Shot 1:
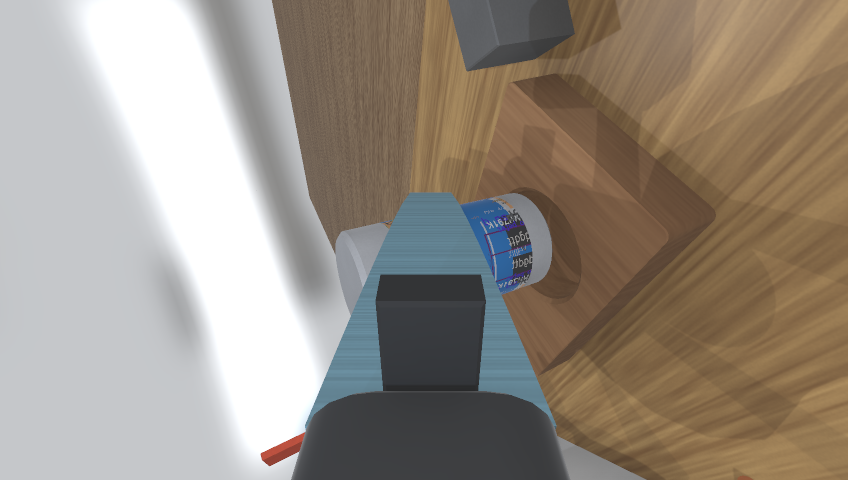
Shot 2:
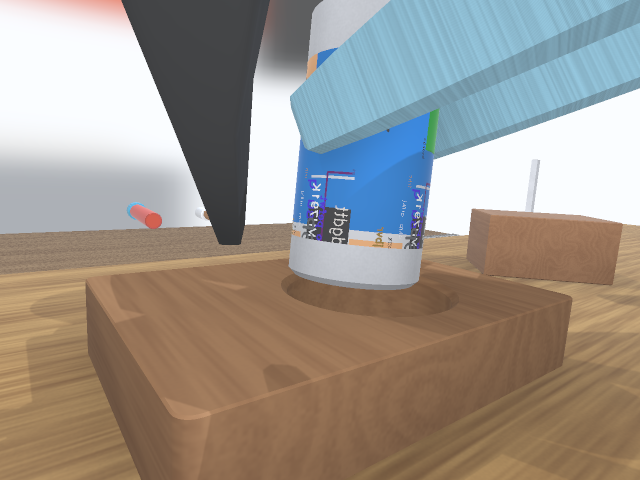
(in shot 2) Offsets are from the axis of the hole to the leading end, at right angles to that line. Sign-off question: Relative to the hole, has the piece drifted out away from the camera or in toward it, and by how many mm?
Out away from the camera, 5 mm
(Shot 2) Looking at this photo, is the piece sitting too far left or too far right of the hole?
It's sitting too far left.
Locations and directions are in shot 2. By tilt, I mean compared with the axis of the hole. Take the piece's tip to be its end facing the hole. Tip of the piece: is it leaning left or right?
Left.
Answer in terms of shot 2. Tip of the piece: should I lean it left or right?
Right.
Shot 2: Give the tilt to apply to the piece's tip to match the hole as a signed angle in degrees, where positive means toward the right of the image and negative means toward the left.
+2°
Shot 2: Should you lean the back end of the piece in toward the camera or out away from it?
toward
